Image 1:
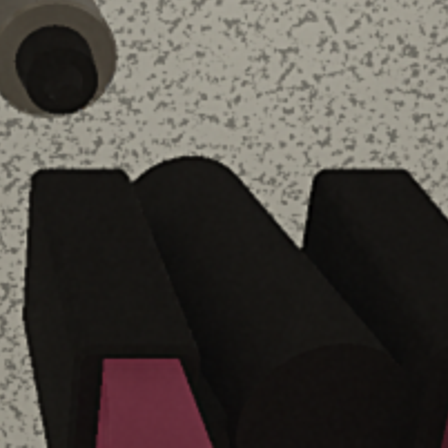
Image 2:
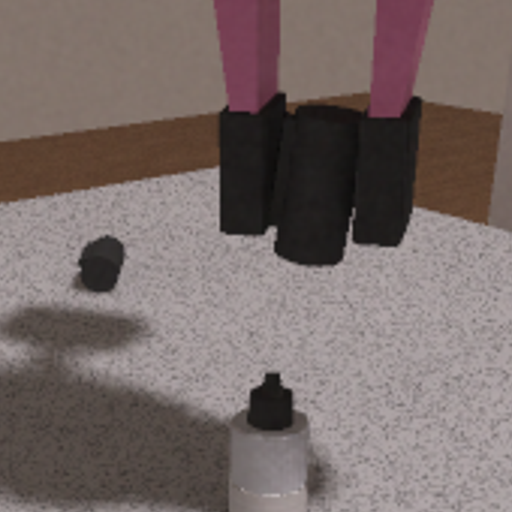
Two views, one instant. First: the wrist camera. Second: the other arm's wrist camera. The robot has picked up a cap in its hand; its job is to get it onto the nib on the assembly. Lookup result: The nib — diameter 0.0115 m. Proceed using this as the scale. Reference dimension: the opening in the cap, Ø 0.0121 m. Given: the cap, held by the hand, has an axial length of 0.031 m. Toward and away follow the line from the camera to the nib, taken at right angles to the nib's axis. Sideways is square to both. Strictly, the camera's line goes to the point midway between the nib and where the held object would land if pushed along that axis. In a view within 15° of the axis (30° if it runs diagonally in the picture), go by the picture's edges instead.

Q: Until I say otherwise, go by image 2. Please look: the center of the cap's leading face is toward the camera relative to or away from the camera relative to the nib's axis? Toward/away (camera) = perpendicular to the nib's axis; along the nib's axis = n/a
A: toward

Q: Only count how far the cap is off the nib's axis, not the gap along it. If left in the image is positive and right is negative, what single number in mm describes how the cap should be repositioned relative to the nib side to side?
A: +7 mm

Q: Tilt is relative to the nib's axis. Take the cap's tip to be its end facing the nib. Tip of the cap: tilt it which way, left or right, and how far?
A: 7° to the right

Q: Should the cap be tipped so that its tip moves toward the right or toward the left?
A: Its tip should move toward the right.

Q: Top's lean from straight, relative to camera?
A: 3° toward the camera.

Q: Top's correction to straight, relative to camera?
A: 3° away from the camera.
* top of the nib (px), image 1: (68, 96)
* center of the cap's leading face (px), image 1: (180, 216)
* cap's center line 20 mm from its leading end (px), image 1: (265, 337)
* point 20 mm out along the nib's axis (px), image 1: (97, 167)
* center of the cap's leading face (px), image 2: (308, 254)
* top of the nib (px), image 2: (272, 374)
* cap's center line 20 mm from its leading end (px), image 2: (324, 164)
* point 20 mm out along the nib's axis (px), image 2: (275, 294)
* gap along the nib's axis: 30 mm
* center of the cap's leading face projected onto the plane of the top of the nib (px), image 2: (301, 378)
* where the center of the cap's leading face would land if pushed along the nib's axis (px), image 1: (119, 100)

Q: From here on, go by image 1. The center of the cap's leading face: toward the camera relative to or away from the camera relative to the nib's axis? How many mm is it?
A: 4 mm away

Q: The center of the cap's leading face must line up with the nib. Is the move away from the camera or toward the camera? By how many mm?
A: 4 mm toward
